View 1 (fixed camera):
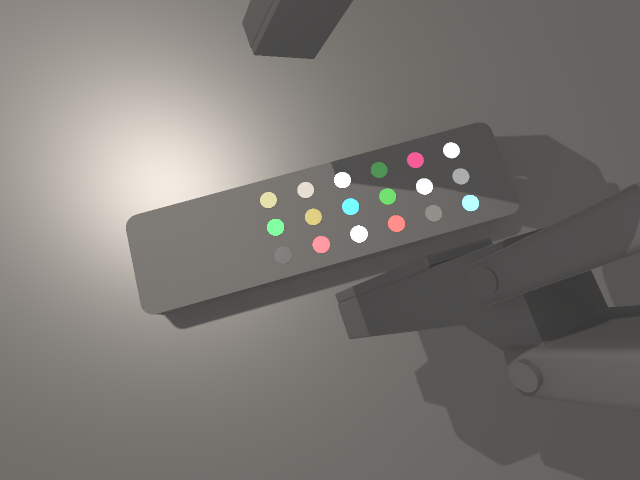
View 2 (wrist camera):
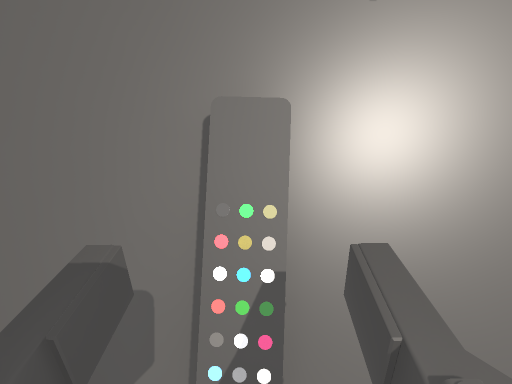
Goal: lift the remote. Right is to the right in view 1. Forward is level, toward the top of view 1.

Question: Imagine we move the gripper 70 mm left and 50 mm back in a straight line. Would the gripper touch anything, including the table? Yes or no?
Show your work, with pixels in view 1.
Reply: Path of the gripper's tip: [322, 165] to [58, 343]
Height above the table: 70 mm to 70 mm
Nothing is in the way.
Answer: No
